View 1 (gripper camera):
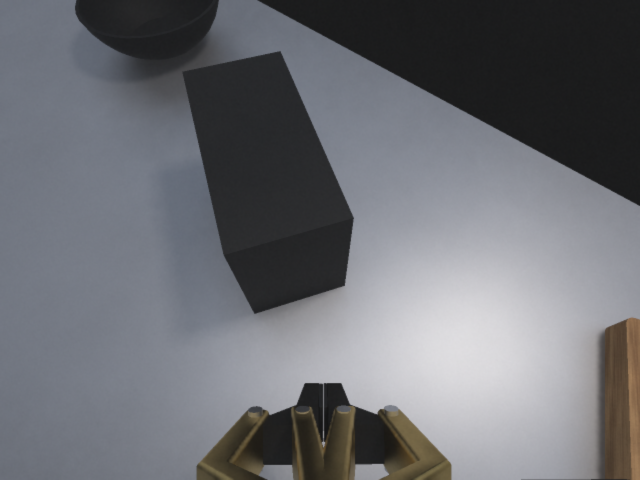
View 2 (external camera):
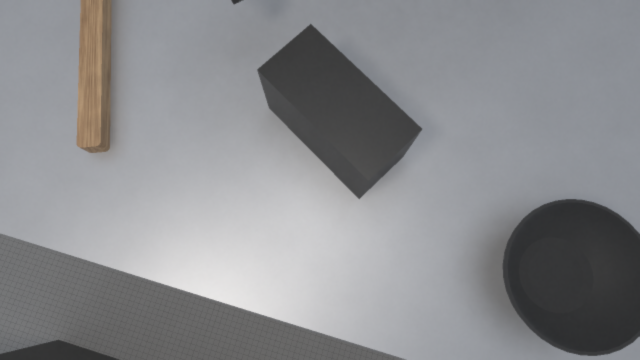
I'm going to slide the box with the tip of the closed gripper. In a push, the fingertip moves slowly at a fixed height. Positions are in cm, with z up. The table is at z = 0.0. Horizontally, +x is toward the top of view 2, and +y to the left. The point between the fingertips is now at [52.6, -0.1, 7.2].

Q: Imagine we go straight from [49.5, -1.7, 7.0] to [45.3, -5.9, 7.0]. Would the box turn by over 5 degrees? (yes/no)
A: no

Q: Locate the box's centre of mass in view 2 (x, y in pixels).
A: [336, 117]
